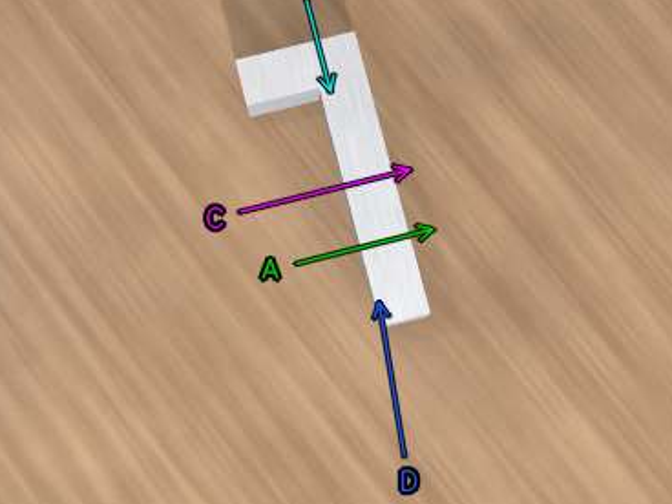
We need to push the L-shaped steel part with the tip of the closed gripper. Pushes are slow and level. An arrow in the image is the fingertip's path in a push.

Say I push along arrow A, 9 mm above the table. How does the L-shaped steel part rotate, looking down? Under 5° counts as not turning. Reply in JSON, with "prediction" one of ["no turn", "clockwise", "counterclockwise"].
{"prediction": "counterclockwise"}
